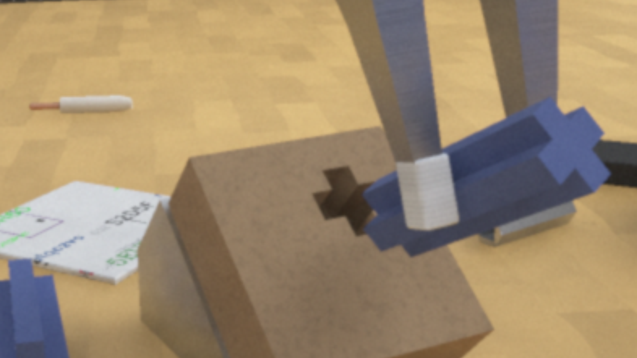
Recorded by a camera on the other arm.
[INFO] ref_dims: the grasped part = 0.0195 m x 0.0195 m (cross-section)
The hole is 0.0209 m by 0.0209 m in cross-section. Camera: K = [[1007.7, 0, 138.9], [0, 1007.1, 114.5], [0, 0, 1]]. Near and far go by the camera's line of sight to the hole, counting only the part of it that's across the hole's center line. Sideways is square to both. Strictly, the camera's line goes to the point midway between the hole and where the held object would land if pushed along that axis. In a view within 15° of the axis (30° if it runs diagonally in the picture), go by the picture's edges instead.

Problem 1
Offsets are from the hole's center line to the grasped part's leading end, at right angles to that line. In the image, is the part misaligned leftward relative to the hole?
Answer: No
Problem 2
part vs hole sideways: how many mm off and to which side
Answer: 11 mm, right
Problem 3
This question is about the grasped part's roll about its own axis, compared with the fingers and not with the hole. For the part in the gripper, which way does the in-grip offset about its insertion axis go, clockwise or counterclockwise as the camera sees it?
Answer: counterclockwise
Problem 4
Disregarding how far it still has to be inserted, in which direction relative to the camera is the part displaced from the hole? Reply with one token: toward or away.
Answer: toward
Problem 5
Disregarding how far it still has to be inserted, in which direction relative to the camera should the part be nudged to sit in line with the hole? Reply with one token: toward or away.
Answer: away
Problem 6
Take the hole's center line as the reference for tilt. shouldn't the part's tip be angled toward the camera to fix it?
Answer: yes
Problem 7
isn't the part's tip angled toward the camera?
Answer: no
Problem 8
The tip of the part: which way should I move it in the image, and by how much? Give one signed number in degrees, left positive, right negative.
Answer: -18°
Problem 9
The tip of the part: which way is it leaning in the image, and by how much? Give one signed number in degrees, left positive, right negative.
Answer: 18°
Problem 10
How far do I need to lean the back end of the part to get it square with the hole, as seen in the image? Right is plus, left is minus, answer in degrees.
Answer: -18°
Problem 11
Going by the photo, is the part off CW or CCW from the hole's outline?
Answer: It's off 27° CCW.
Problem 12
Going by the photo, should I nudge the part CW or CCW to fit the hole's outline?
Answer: Nudge it 27° CW.
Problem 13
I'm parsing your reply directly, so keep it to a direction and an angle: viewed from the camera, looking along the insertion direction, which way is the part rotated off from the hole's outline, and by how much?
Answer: counterclockwise 27°
